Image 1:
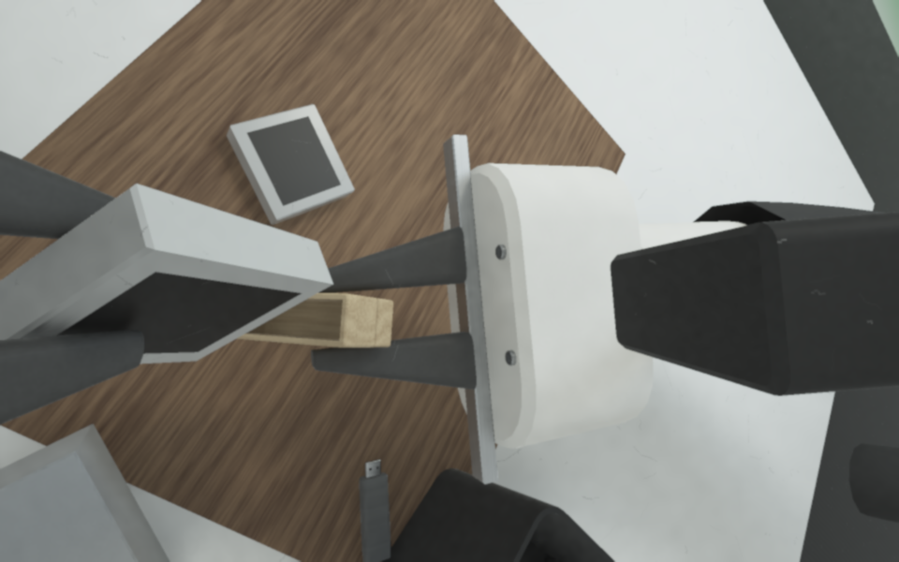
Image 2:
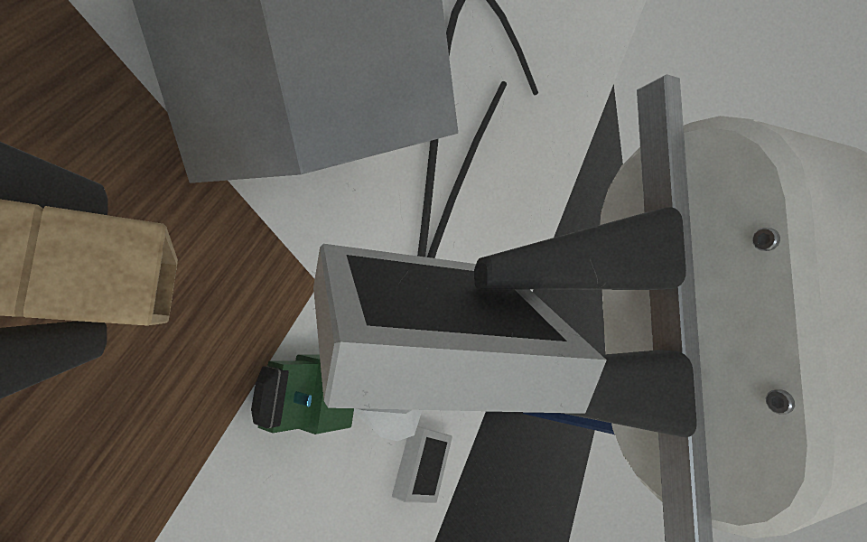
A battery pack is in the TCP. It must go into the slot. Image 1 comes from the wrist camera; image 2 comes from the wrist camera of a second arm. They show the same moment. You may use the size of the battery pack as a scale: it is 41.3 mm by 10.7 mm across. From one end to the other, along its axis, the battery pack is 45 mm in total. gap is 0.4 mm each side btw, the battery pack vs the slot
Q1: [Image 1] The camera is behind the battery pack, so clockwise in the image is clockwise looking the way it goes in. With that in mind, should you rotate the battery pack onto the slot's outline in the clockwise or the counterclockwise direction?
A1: Rotate it in the clockwise direction.

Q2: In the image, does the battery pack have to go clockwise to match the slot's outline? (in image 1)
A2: Yes.

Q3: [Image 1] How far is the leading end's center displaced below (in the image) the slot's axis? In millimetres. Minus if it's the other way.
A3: -3

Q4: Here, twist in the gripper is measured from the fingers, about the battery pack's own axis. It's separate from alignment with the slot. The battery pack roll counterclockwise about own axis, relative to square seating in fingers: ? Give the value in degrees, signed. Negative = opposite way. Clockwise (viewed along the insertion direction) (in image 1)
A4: +27

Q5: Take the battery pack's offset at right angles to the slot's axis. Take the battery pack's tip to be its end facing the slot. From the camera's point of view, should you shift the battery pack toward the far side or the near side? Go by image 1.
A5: The far side

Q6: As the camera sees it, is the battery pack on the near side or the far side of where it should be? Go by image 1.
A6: the near side

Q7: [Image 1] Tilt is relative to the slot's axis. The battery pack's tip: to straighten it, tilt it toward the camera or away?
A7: Toward, by 7°.
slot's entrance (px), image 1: (283, 317)
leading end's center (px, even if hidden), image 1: (256, 303)
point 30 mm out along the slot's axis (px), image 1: (191, 310)
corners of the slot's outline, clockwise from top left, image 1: (235, 296), (342, 299), (339, 341), (231, 332)
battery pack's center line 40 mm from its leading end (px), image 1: (79, 285)
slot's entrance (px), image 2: (167, 284)
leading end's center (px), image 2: (321, 309)
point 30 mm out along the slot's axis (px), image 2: (328, 300)
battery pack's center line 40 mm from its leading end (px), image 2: (520, 326)
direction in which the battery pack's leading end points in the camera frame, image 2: [-0.94, -0.12, -0.33]
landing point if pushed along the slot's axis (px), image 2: (159, 293)
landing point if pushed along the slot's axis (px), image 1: (327, 310)
